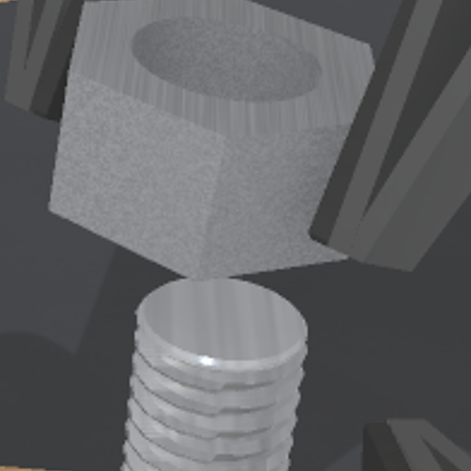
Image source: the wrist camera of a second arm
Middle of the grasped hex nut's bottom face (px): x=197, y=193
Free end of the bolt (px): x=222, y=316
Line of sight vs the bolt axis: 59.0 degrees
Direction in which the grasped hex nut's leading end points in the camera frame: [-0.10, 0.86, 0.50]
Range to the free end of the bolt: 13.5 cm
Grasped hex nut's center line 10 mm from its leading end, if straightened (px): x=209, y=91
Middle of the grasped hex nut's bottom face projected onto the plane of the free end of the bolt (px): x=186, y=299

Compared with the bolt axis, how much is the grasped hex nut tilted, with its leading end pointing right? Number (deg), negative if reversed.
-4.6

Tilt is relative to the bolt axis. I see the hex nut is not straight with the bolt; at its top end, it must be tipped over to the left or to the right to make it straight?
It must be tipped to the left.

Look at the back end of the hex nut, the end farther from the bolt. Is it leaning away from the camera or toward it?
Toward it

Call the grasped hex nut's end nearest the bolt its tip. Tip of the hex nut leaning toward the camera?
No

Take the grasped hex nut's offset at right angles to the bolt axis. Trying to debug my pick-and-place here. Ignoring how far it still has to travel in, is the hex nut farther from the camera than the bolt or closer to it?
Farther

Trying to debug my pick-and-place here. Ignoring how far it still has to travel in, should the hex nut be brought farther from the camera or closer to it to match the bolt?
Closer

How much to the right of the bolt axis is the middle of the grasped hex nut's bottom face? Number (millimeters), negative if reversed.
-3

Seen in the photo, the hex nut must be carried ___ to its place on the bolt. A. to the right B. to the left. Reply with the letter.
A
